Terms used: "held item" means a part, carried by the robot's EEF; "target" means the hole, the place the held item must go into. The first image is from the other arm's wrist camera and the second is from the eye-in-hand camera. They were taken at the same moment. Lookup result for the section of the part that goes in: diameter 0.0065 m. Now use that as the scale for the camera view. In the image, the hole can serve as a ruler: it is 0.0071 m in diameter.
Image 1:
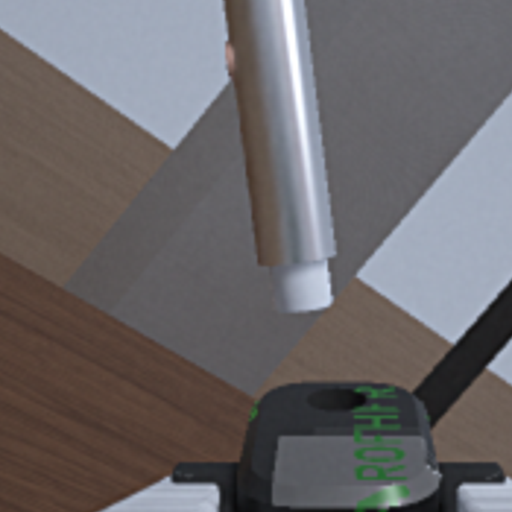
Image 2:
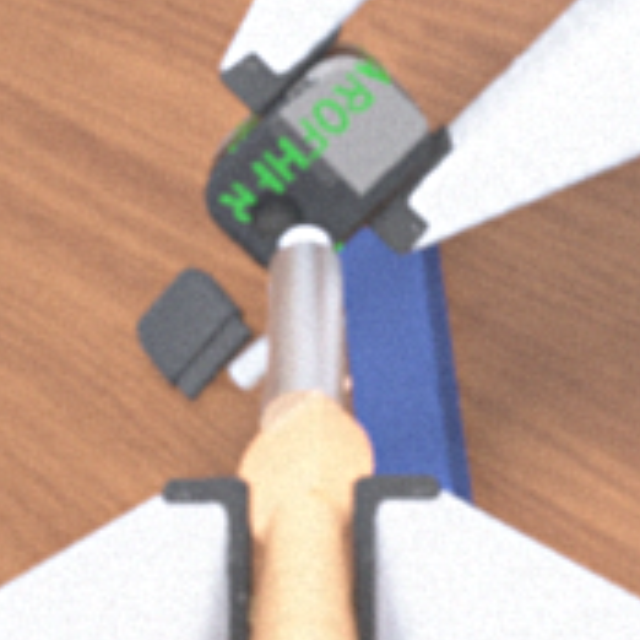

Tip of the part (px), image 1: [303, 307]
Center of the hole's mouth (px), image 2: [275, 215]
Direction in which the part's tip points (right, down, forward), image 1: [0.12, 0.99, 0.09]

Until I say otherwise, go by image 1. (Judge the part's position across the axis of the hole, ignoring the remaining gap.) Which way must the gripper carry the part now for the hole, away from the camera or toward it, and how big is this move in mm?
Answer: Away from the camera, 1.9 mm.

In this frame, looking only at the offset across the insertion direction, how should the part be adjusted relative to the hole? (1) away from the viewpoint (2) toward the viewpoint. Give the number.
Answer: 1
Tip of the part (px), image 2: [305, 249]
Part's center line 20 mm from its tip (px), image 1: [280, 128]
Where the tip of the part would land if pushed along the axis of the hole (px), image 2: [305, 224]
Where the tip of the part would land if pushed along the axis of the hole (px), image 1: [303, 405]
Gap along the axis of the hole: 11.7 mm
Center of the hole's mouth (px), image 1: [336, 399]

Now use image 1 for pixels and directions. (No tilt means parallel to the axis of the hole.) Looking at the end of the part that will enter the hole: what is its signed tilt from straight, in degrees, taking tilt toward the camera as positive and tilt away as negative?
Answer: 8°

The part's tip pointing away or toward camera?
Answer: toward
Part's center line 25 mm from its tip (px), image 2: [305, 354]

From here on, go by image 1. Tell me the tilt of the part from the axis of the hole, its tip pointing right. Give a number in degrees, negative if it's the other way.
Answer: 7

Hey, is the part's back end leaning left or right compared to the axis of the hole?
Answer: Left
